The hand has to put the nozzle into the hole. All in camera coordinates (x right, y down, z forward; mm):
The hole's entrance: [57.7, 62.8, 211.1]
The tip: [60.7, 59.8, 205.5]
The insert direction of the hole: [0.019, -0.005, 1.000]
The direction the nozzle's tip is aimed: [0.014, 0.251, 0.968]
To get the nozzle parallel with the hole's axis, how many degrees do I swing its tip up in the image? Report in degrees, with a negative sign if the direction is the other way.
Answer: 14.8

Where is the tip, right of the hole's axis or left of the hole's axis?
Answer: Right

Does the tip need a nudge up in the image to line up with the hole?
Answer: No
